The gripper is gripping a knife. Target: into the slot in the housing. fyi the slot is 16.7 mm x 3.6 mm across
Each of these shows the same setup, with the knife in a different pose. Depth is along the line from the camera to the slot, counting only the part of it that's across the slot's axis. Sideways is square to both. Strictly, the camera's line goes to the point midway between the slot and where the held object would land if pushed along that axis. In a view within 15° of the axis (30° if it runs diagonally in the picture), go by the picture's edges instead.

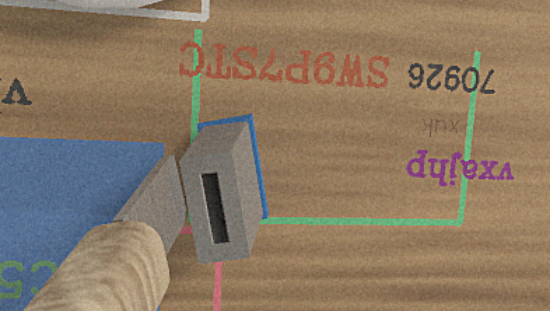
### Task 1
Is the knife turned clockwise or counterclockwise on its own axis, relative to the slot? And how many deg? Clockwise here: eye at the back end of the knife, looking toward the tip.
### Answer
counterclockwise, 2°
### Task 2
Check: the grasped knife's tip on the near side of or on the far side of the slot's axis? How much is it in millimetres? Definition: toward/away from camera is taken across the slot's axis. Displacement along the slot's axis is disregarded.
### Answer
near side, 2.3 mm
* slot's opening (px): [215, 209]

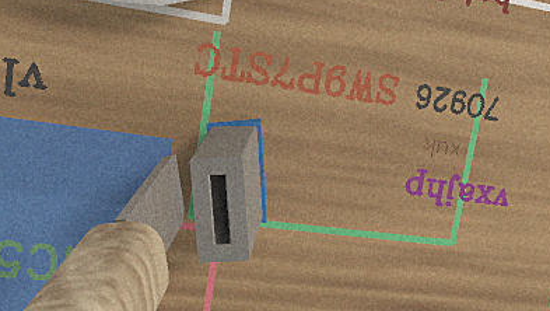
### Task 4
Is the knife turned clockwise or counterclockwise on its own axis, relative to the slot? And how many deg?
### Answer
counterclockwise, 4°
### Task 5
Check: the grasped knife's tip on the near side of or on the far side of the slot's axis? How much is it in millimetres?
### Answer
near side, 3.5 mm
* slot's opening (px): [220, 210]

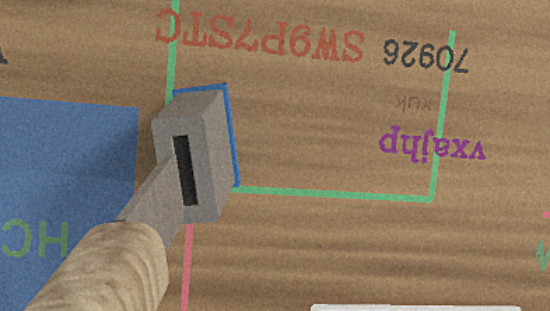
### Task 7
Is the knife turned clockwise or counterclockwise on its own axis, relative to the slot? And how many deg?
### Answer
0°
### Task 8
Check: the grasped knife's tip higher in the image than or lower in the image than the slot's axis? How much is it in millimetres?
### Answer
0.0 mm
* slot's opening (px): [185, 171]
